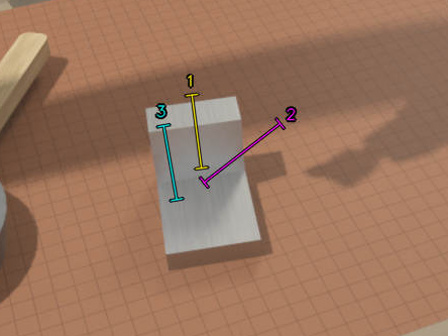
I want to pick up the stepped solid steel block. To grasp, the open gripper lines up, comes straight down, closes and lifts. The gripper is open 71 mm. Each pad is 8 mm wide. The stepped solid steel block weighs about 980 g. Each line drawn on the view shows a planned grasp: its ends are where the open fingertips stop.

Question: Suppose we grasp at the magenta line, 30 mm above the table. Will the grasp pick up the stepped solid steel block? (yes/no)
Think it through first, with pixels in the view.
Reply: Open fingertips: [204, 182] and [280, 123]
Way in: clear.
The fingers overlap it by 28 mm from their tips.
They meet a corner or a slope.
That's too steep for friction to hold.
Answer: no
